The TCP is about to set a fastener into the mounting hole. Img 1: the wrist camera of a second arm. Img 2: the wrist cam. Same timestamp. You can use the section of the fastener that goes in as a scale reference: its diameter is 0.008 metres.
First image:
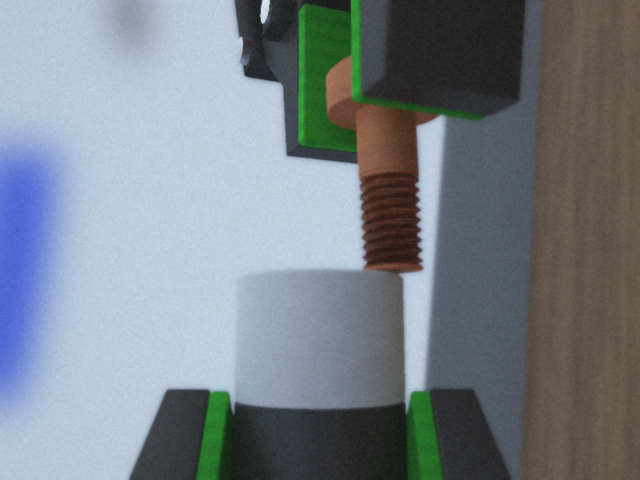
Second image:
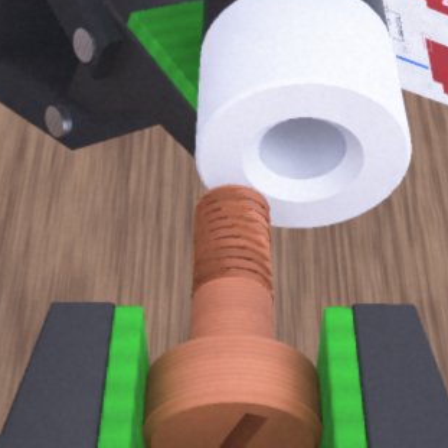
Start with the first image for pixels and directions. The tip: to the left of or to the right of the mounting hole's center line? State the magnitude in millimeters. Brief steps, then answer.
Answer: Tip at (393, 271), mounting hole at (319, 276)
Gap along the axis ≈ 0.3 mm
Pushed straight in, it lands at (393, 273)
Its miss has a component of 73.2 px to the right
Scale that way ≈ 7.85 px/mm
Offset = 73.2 / 7.85 = 9.3 mm
Final answer: 9.3 mm right
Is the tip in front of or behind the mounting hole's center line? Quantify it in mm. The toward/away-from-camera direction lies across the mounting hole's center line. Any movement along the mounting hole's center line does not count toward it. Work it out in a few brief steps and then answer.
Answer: The first image: tip at (393, 271), mounting hole at (319, 276)
The second image: tip at (232, 208), mounting hole at (303, 161)
Let g be the gap along the axis, d the offset away from the first image's camera, and s the offset to the right in the first image
s ≈ 9.3 mm
In the first image it looks 0.6 mm out along the axis: 1.0 g - 0.09 d + 0.01 s = 0.6
In the second image it looks -7.8 mm across the axis (right is positive): 0.85 d - 0.52 s = -7.8
Solving: g = 0.2 mm, d = -3.5 mm
Final answer: 3.5 mm in front
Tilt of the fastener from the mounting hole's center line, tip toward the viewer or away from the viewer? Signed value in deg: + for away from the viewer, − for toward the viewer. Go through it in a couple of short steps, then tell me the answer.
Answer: Tip at (393, 271)
20 mm back along its center line: (386, 117)
If it were straight, that would be at (390, 117)
The difference has a component of 0.2 px toward the viewer
At about 2.71 px/mm, that's 0.2 / 2.71 = 0.1 mm
Its back end leans asin(0.1 / 20) = 0° that way
Final answer: 0
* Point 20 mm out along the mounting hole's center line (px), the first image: (319, 129)
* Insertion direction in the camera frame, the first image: [0.00, 0.99, -0.15]
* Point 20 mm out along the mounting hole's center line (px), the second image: (315, 335)
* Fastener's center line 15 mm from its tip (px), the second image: (232, 329)
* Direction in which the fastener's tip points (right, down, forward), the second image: [-0.01, -0.66, 0.75]
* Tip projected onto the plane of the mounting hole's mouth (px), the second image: (232, 206)
